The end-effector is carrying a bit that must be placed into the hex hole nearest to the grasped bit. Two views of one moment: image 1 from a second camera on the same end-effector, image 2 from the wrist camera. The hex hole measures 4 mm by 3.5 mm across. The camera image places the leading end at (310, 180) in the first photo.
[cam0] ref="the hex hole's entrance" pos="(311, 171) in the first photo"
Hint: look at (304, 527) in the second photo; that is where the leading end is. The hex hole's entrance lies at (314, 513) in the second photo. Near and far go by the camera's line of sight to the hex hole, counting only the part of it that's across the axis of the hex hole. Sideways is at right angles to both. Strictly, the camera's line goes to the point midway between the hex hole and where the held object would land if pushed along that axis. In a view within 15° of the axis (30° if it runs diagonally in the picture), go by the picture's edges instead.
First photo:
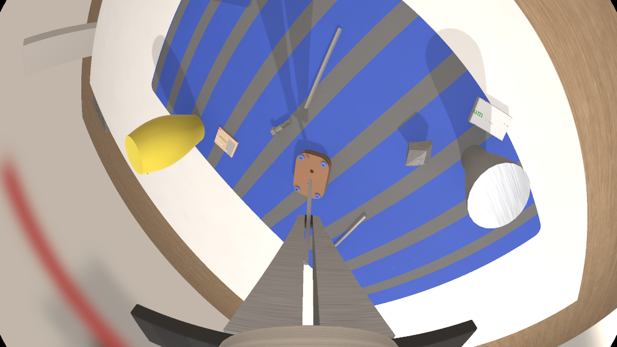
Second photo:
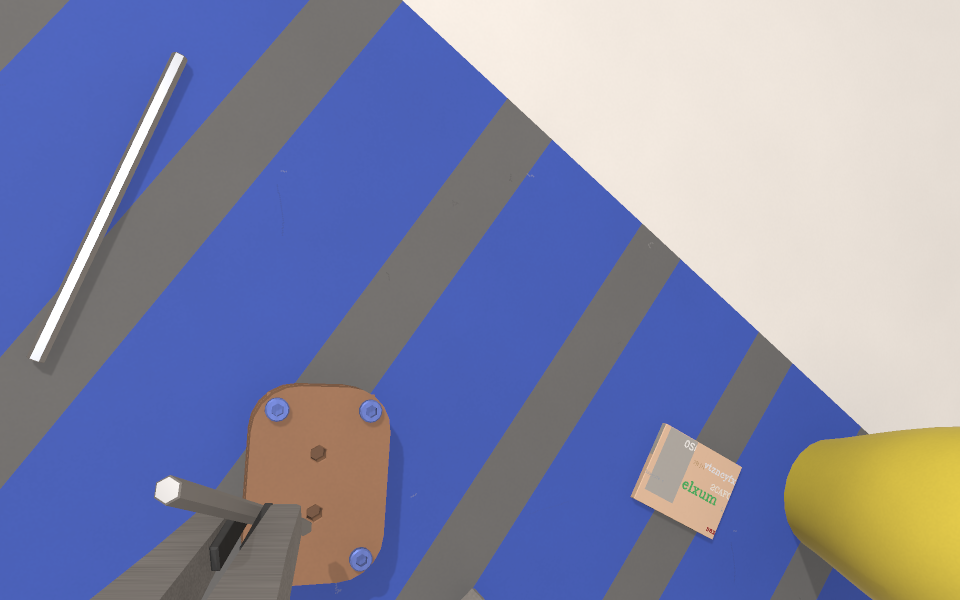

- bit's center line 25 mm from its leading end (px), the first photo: (309, 203)
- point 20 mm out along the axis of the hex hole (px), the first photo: (303, 180)
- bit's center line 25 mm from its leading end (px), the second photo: (274, 519)
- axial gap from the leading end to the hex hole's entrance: 14 mm
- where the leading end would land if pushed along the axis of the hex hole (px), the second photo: (295, 511)
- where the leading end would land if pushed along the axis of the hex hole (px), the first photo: (316, 173)
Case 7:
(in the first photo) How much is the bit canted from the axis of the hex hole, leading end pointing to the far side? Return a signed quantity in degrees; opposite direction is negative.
-8
